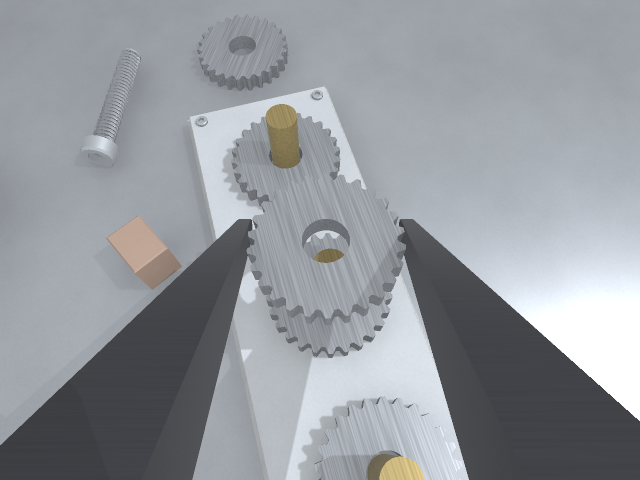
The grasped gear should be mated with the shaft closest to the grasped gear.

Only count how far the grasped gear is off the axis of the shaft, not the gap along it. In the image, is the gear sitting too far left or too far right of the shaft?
Left
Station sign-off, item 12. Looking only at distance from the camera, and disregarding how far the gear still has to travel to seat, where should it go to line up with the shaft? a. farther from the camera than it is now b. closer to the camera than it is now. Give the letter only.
b
